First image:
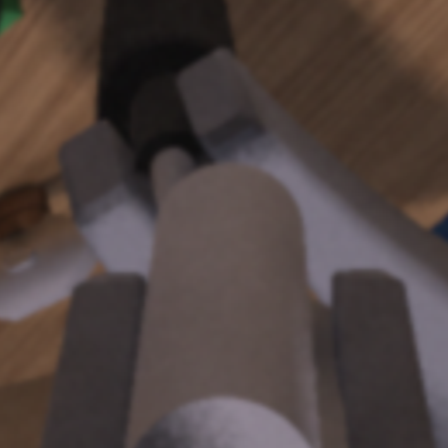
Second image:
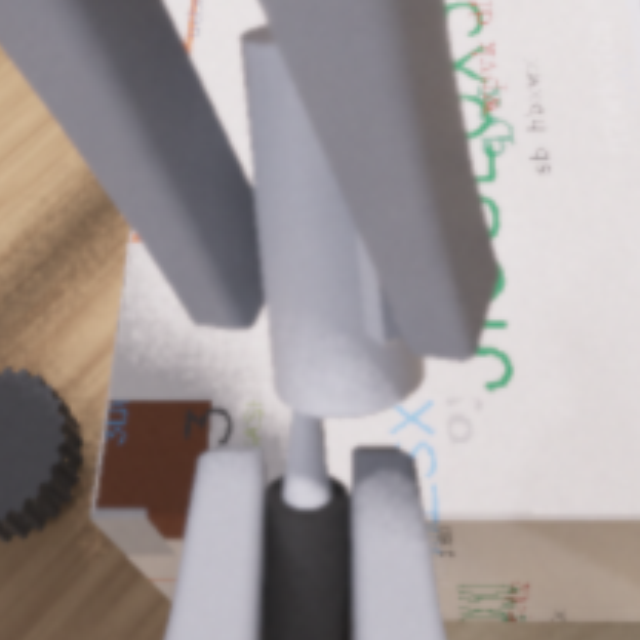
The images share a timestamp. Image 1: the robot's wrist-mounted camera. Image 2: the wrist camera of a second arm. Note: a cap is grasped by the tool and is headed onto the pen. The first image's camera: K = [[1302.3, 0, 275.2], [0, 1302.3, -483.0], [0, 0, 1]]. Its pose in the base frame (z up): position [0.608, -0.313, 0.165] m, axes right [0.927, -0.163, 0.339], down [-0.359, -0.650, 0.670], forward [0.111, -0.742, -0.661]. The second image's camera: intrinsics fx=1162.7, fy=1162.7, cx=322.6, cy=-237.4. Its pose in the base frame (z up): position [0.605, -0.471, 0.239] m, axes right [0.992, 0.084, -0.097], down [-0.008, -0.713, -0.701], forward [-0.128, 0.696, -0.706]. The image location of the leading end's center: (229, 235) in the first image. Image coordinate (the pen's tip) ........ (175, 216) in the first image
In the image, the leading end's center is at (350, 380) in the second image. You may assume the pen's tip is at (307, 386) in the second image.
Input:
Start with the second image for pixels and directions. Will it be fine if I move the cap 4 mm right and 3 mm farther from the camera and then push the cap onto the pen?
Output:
Not yet. That move goes the wrong way. Swing the cap's rear end 6° right, pivoting on its leading end. Shift the cap 4 mm left and 3 mm farther from the camera. Then push it straight on.
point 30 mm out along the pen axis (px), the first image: (185, 434)
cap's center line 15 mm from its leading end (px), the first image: (226, 345)
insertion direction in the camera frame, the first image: [-0.10, 0.05, 0.99]
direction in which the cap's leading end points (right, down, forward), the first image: [-0.02, -0.01, 1.00]
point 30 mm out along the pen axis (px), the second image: (307, 45)
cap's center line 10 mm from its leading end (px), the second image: (338, 263)
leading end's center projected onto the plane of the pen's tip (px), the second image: (350, 403)
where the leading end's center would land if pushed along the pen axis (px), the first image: (228, 224)

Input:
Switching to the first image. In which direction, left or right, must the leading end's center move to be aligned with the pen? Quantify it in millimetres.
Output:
5 mm left

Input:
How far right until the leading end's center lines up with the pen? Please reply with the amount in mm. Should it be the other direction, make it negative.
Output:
-5
